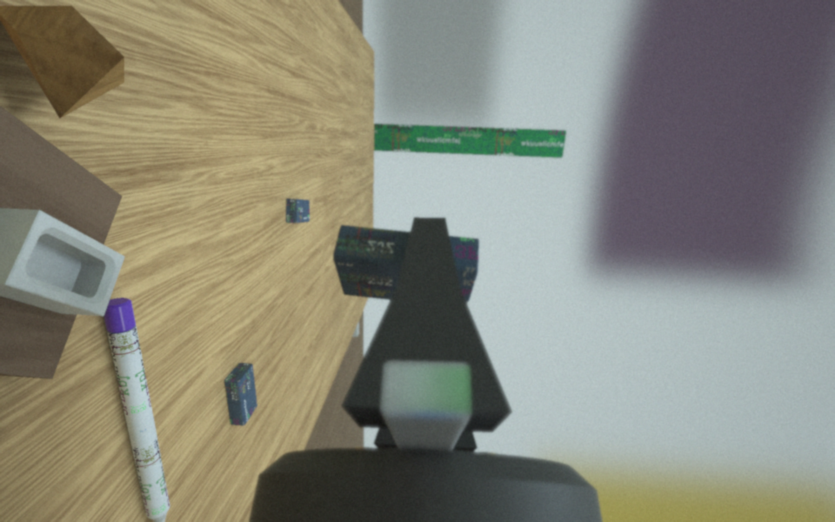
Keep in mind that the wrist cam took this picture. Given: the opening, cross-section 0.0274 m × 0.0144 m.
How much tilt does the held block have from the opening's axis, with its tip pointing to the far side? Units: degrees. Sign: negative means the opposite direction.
0
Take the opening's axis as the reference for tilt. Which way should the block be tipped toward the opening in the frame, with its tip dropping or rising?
dropping
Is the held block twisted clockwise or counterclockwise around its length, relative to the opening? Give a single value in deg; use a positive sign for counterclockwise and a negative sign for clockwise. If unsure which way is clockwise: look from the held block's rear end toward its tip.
-10
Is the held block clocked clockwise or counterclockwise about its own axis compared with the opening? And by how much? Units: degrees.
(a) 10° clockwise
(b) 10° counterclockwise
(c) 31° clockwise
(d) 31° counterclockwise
a
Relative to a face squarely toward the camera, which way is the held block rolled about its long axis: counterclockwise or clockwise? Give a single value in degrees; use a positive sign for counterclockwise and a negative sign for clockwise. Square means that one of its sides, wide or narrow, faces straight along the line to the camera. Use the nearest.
-30
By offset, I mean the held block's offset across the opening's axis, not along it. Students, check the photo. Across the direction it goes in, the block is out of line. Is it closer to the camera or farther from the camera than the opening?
Closer
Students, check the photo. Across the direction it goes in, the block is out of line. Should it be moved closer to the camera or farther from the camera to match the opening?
Farther
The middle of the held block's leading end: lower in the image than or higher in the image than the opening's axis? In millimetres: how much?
Higher, 7 mm
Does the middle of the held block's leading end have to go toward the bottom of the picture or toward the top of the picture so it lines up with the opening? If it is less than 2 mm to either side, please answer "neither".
Down
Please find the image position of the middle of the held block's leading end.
(342, 261)
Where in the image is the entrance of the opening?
(75, 268)
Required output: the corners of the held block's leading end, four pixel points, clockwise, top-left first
(341, 222), (351, 265), (344, 296), (331, 257)
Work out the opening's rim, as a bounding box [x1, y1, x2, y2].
[28, 231, 112, 300]
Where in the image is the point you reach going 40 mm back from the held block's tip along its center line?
(466, 274)
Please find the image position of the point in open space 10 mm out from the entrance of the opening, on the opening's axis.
(104, 269)
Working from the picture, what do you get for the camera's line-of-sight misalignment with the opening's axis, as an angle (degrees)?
47°
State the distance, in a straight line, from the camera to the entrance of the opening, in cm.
17.3 cm
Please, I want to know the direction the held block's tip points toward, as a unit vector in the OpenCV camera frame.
[-0.99, -0.10, 0.05]
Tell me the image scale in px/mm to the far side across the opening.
2.7
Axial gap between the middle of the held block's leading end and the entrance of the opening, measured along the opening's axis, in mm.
90 mm
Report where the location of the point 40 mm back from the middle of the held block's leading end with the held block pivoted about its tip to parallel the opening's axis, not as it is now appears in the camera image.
(467, 268)
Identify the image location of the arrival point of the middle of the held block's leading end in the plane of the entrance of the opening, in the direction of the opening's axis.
(74, 247)
